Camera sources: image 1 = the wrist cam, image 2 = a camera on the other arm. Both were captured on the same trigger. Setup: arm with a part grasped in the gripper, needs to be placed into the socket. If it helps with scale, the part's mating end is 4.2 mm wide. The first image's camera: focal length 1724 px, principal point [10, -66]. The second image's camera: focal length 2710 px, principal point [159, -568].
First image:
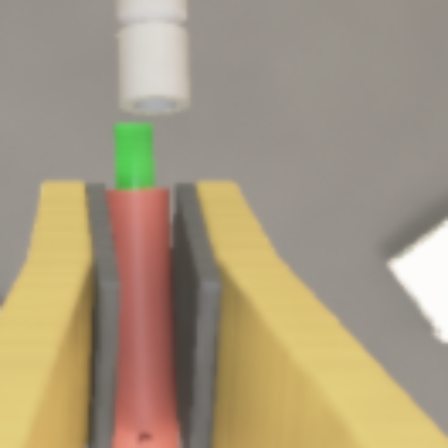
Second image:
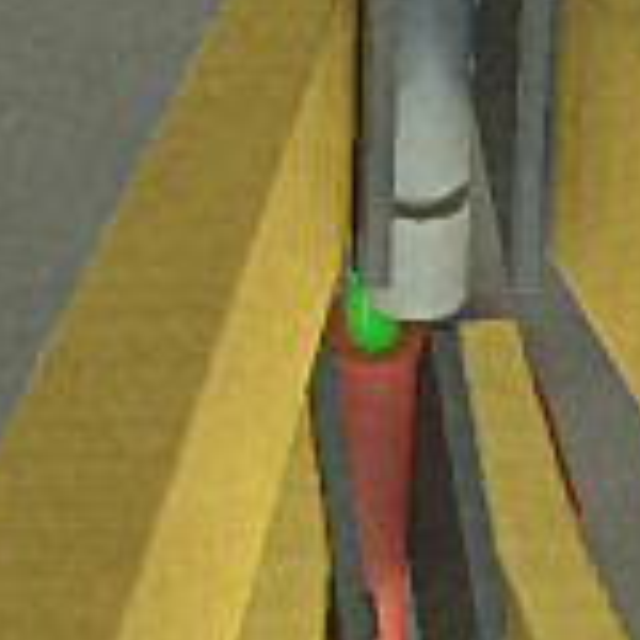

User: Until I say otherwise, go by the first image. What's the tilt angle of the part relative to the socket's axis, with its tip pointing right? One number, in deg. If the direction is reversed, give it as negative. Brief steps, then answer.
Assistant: Tip at [133, 123]
30 mm back along its center line: [142, 405]
If it were straight, that would be at [140, 405]
The difference has a component of 2.4 px right
At about 9.52 px/mm, that's 2.4 / 9.52 = 0.3 mm
Its tail end leans asin(0.3 / 30) = 1° that way, so its tip points left
So: -1
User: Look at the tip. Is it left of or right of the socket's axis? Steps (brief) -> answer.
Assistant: Tip at [133, 123], socket at [154, 105]
Gap along the axis ≈ 0.6 mm
Pushed straight in, it lands at [133, 118]
Its miss has a component of 22.0 px left
Scale that way ≈ 9.25 px/mm
Offset = 22.0 / 9.25 = 2.4 mm
So: Left
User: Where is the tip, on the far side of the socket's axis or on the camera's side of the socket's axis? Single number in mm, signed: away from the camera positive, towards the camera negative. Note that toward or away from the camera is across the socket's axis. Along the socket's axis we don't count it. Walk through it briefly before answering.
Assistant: The first image: tip at [133, 123], socket at [154, 105]
The second image: tip at [373, 259], socket at [414, 290]
Let g be the gap along the axis, d the offset away from the first image's camera, and s the offset to the right in the first image
s ≈ -2.4 mm
In the first image it looks 2.0 mm out along the axis: 0.96 g + 0.27 d = 2.0
In the second image it looks -2.1 mm out along the axis: 0.84 g - 0.53 d - 0.07 s = -2.1
Solving: g = 0.6 mm, d = 5.2 mm
So: 5.2
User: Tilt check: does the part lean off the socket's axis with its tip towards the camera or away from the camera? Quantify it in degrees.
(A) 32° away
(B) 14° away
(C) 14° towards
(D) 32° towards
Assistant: C
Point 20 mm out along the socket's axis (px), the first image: [160, 293]
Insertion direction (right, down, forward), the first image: [0.00, -0.93, 0.36]
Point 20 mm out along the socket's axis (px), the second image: [408, 525]
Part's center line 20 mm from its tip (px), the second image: [364, 445]
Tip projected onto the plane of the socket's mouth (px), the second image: [373, 251]
